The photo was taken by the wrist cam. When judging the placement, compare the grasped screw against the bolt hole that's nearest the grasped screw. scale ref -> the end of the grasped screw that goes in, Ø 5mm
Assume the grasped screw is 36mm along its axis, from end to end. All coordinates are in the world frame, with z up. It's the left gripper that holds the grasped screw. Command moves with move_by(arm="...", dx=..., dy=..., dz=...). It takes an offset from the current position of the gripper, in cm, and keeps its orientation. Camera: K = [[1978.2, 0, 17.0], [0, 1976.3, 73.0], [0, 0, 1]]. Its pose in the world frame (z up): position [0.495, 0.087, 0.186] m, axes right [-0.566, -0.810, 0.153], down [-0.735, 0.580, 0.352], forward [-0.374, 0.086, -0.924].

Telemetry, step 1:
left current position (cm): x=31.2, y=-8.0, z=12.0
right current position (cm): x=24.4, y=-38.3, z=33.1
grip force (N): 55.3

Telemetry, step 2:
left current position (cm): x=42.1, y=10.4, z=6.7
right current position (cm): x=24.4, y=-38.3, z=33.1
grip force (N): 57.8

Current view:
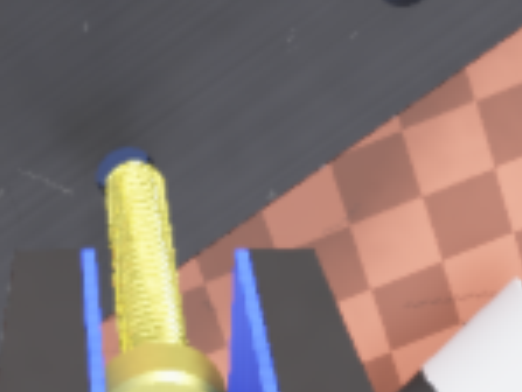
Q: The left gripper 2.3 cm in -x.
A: move_by(arm="left", dx=-2.3, dy=0.0, dz=0.0)
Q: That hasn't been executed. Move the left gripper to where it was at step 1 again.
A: move_by(arm="left", dx=-10.9, dy=-18.4, dz=5.3)
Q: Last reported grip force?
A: 57.8 N
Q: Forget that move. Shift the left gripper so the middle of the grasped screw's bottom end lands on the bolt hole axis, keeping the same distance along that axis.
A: move_by(arm="left", dx=-0.1, dy=0.0, dz=0.0)
